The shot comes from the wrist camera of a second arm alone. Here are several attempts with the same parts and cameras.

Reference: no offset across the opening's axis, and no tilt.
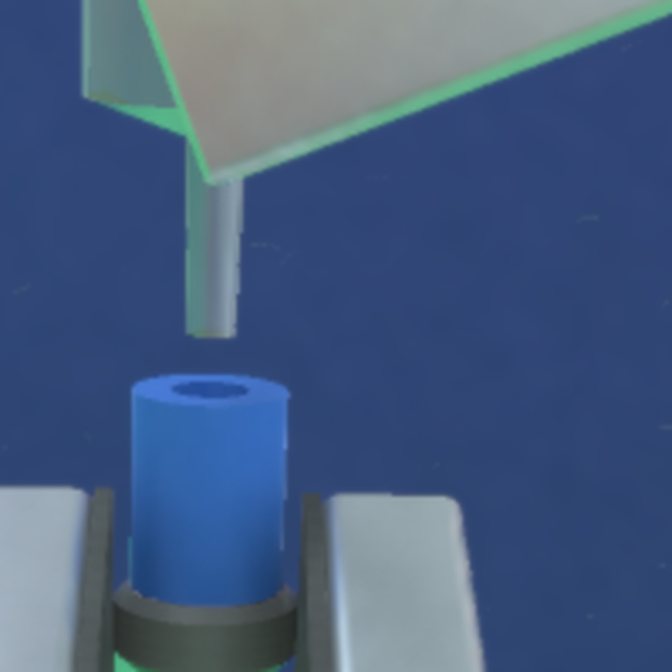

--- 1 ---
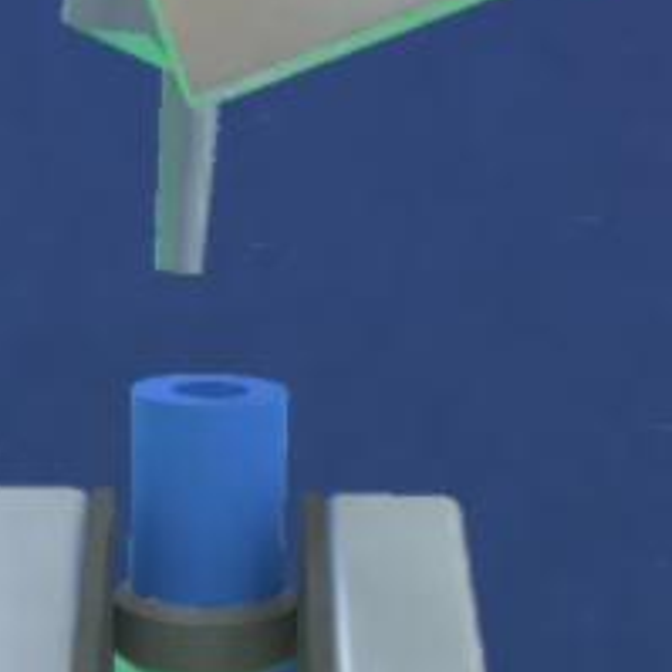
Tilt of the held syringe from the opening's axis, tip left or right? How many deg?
Left, 3°
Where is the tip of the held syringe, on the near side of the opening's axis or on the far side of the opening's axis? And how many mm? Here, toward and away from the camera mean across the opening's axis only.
Far side, 1.7 mm
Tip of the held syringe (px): (178, 269)
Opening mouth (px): (210, 389)
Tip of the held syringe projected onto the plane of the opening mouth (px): (176, 385)

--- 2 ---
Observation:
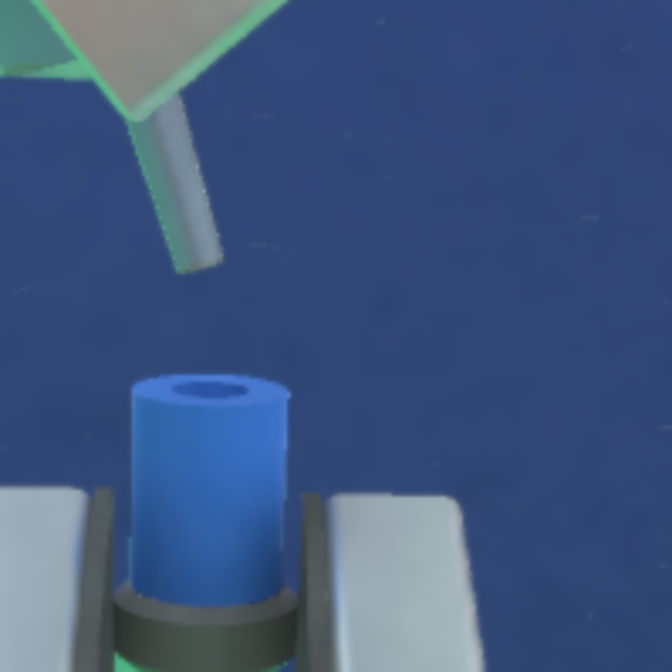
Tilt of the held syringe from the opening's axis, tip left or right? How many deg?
Right, 18°
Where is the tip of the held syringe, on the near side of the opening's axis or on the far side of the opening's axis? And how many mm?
Near side, 2.0 mm
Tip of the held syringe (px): (200, 265)
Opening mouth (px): (210, 389)
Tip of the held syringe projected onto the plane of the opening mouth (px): (197, 394)

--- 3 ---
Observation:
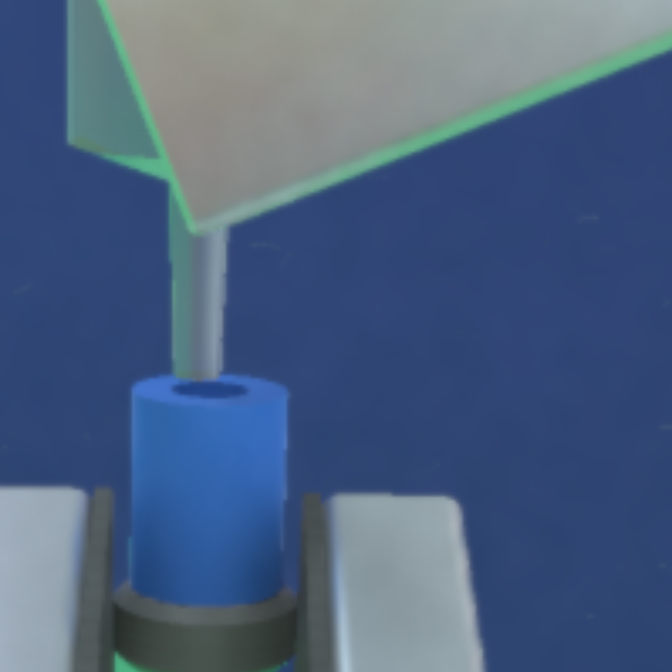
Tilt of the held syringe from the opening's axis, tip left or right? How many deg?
0°
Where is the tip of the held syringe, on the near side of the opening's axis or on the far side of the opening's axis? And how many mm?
Far side, 0.1 mm
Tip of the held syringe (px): (196, 375)
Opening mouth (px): (210, 389)
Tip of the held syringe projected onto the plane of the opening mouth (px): (196, 389)

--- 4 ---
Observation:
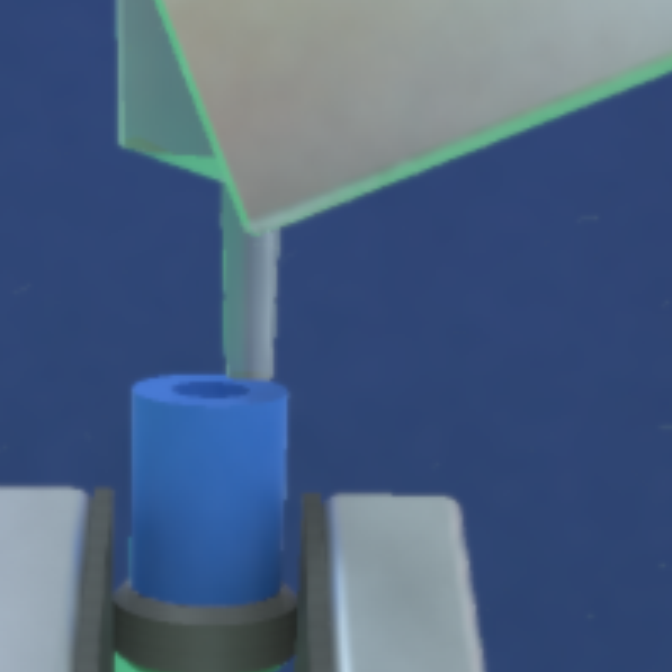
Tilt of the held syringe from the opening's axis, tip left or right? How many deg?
Right, 1°
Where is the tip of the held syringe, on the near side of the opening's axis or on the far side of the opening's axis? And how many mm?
Near side, 0.2 mm
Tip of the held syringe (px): (249, 376)
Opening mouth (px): (210, 389)
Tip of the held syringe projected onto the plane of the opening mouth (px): (248, 391)

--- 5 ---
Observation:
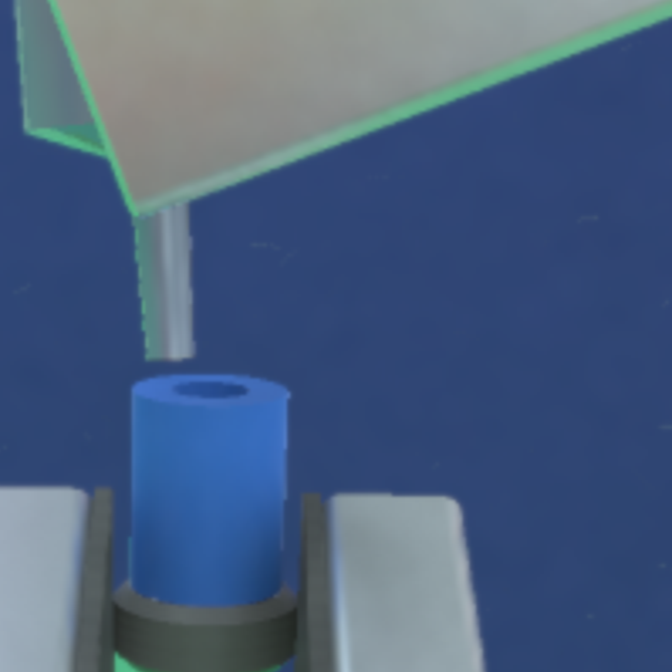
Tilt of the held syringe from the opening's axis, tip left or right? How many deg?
Right, 5°
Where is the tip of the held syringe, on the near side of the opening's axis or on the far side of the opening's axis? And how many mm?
Far side, 0.4 mm
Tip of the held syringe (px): (170, 358)
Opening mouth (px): (210, 389)
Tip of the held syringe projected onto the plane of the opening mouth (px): (170, 387)

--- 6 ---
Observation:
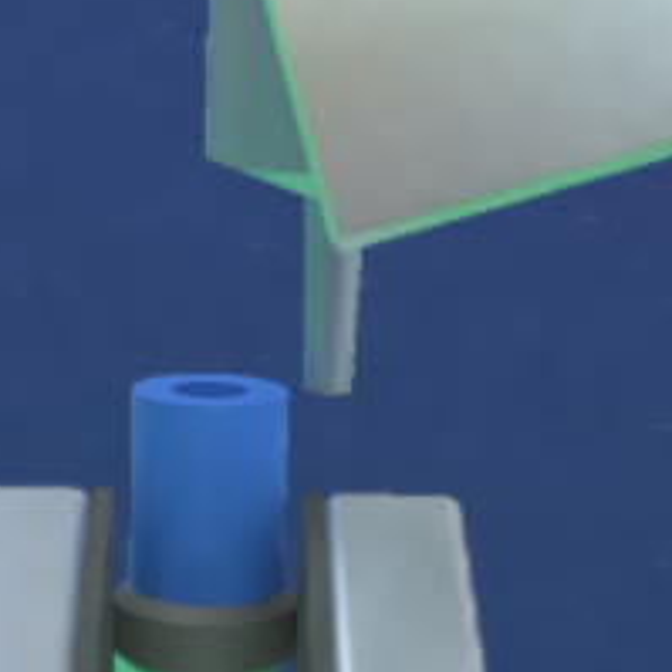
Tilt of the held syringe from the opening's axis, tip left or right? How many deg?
0°
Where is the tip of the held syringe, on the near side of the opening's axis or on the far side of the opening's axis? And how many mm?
Far side, 0.7 mm
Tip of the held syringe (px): (327, 389)
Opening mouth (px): (210, 389)
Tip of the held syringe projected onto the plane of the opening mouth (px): (327, 391)

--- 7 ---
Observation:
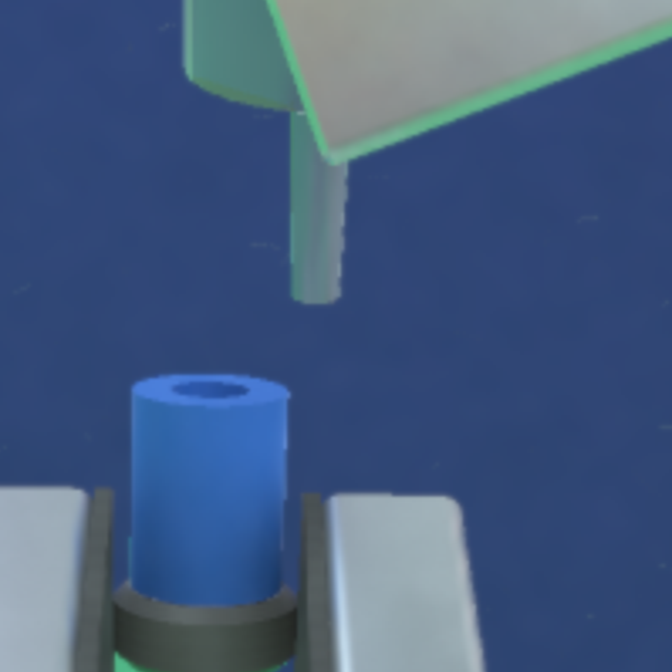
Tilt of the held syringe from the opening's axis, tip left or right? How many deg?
Right, 1°
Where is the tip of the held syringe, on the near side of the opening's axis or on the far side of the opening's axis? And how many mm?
Near side, 0.1 mm
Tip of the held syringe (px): (315, 294)
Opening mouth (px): (210, 389)
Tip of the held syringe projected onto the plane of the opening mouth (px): (311, 392)
